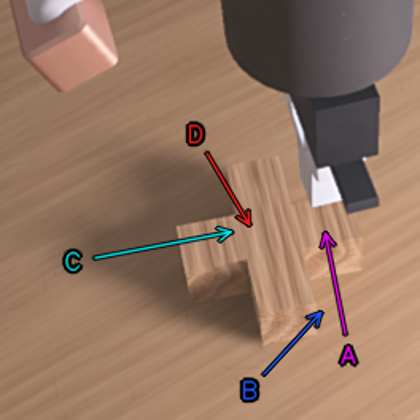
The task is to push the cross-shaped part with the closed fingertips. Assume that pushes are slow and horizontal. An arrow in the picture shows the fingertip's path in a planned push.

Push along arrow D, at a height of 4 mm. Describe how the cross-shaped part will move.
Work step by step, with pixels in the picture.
The push goes from [206, 152] to [249, 224].
In the picture, it goes mostly down.
The center of mass is at [270, 248]. Projected to the push's height, it's at [272, 260].
The push's line passes through the center of mass.
Pushing down, through the center of mass, slides it with almost no turn.
Answer: It slides along with almost no turn.
